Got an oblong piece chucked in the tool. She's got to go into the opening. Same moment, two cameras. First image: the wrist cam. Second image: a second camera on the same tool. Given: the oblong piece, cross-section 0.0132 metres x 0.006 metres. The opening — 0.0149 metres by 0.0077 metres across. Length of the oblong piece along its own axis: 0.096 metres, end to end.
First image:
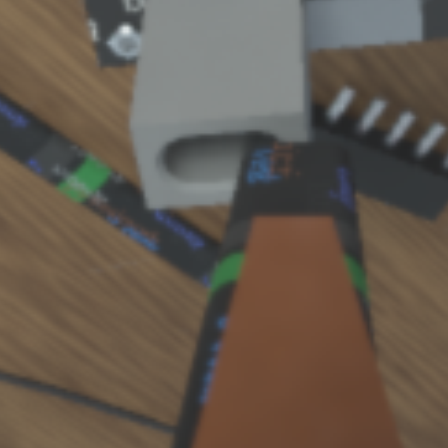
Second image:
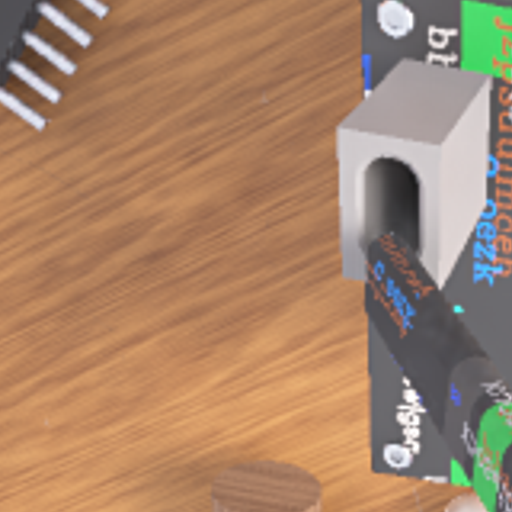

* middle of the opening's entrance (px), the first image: (223, 162)
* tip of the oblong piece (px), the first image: (296, 166)
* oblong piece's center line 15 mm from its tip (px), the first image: (294, 198)
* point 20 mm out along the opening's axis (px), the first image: (218, 289)
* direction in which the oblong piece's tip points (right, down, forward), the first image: [0.07, -0.10, 0.99]
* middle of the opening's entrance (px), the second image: (390, 213)
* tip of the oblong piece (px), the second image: (387, 279)
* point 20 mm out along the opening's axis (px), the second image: (350, 269)
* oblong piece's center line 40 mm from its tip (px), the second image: (484, 426)
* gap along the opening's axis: 0.2 cm
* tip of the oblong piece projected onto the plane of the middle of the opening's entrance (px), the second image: (390, 274)
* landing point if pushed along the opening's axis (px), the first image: (296, 157)
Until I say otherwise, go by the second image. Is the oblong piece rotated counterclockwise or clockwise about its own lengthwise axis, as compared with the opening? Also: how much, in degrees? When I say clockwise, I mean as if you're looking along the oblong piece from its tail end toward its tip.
clockwise, 5°
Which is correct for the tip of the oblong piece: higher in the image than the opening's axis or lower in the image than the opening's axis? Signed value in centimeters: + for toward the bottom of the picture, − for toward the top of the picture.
0.9
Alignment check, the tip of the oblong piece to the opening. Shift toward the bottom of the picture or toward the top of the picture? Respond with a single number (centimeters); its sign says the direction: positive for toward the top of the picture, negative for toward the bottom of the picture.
0.9
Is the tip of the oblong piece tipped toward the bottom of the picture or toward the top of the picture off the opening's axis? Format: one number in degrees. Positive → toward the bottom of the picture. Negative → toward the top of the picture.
-6
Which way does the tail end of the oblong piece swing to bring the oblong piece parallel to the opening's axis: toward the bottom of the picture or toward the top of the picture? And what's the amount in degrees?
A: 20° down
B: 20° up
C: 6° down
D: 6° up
D
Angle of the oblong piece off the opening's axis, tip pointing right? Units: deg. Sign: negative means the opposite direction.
-29
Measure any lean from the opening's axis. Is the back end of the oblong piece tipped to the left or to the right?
right
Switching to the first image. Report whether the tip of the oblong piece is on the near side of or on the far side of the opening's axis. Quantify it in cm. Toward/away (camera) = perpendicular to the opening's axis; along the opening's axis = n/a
near side, 0.1 cm
